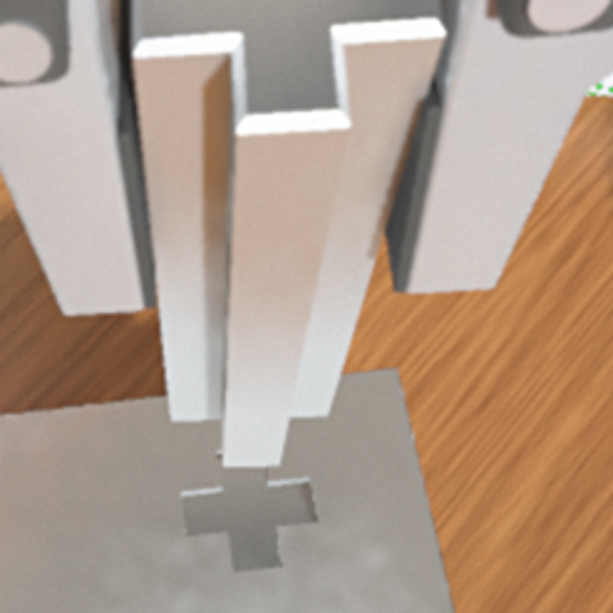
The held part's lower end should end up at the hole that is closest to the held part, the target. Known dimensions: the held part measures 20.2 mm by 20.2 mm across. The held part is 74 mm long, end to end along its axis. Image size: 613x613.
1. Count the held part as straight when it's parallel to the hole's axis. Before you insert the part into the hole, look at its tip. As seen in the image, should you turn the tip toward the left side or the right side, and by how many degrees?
The right side, 2 degrees

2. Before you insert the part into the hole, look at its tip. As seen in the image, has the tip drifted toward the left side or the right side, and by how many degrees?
The left side, 2 degrees

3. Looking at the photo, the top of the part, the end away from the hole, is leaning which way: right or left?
right

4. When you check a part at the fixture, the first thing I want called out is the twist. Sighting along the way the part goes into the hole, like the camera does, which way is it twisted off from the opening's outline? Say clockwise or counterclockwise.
clockwise

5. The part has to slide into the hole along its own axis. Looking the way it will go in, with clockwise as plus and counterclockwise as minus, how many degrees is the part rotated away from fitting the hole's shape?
+5°

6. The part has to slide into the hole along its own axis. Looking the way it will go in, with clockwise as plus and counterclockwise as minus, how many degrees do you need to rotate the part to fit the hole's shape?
-5°

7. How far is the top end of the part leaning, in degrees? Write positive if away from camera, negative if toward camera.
-6°

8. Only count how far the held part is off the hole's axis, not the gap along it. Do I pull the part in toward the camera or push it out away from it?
Pull it in toward the camera, 3.7 mm.

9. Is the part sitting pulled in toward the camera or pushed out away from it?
Pushed out away from the camera, 3.7 mm.

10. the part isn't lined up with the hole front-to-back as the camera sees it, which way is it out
back, away from the camera
